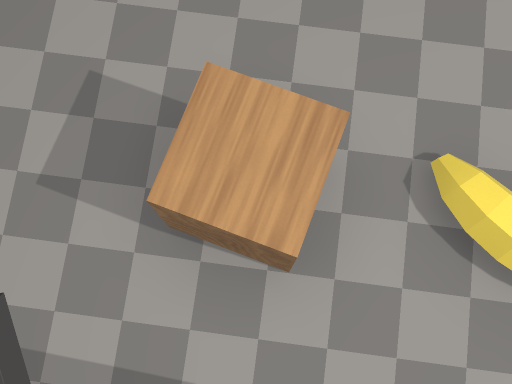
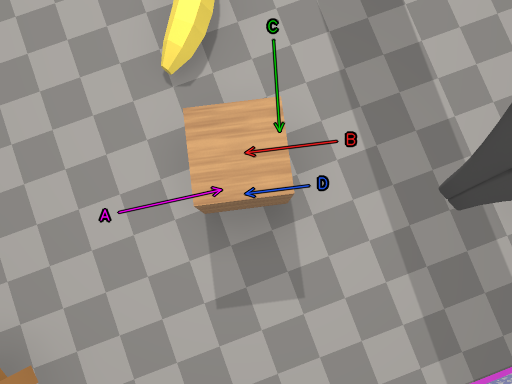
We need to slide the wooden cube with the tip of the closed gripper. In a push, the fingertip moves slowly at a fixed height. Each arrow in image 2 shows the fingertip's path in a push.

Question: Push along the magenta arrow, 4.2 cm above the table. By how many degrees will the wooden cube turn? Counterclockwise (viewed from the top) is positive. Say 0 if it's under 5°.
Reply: 27
